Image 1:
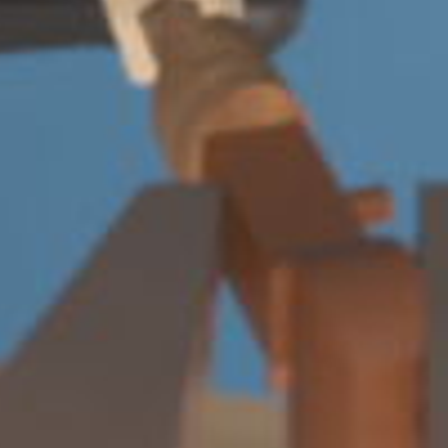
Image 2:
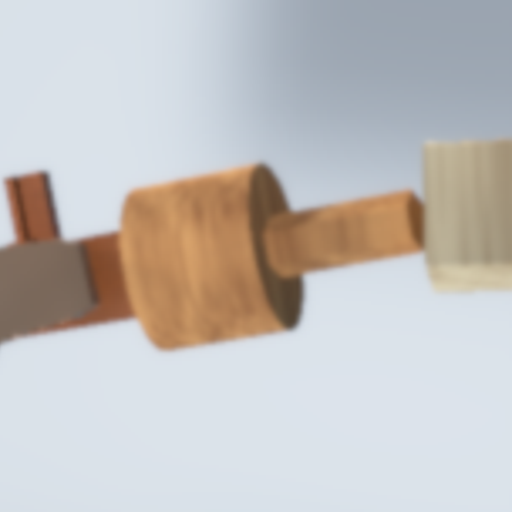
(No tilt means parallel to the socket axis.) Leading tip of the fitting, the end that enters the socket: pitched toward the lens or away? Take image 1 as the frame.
Away
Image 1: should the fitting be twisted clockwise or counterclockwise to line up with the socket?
counterclockwise
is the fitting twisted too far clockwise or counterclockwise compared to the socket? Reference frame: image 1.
clockwise
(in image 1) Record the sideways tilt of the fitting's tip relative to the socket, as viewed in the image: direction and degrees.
Left, 15°
